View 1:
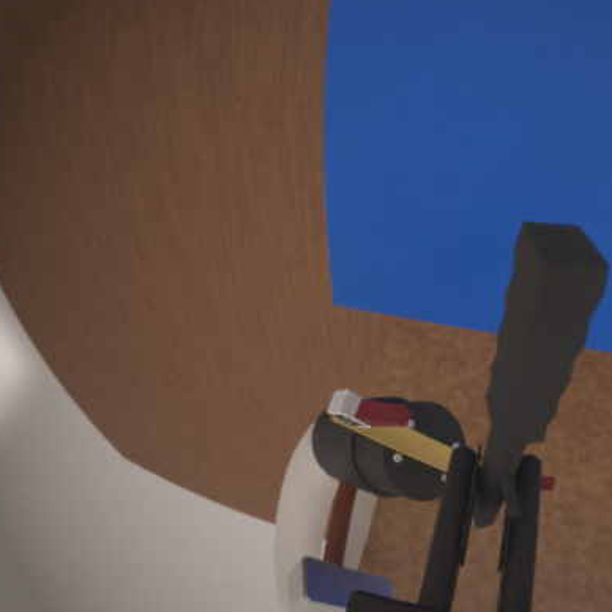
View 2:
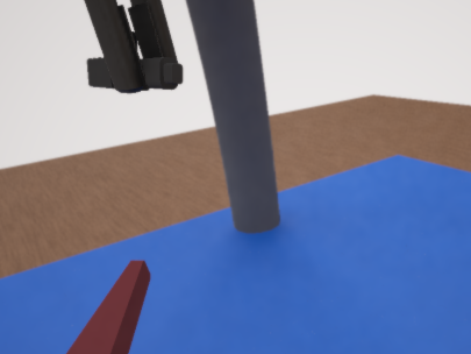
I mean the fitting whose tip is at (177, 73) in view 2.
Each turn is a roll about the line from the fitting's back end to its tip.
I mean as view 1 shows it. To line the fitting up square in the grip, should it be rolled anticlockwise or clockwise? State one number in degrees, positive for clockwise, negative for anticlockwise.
16.6
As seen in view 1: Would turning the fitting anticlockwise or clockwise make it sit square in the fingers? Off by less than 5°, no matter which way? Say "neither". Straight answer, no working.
clockwise
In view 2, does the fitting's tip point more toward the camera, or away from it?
toward
